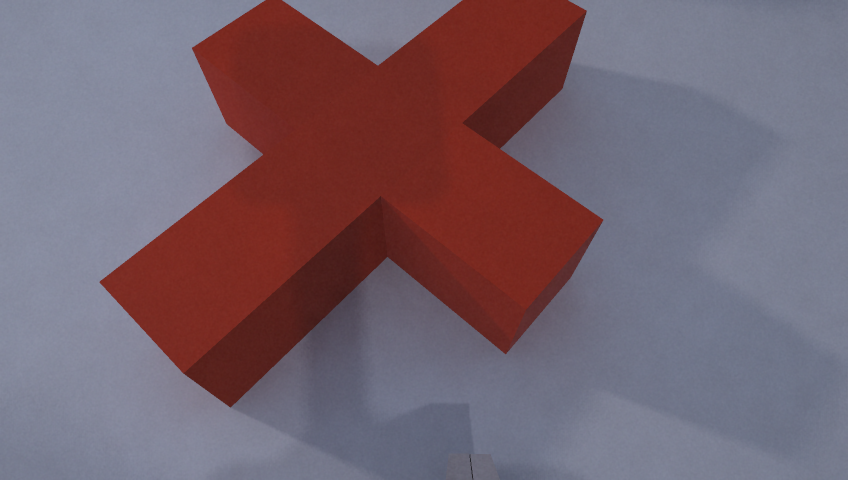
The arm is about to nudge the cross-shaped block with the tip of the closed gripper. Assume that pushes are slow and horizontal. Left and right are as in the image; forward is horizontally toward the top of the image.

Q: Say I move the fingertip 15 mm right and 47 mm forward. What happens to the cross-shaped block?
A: It slides, and turns counterclockwise by about 15° (seen from above).

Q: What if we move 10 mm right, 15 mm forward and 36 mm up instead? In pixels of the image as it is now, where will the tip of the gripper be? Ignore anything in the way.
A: (541, 343)
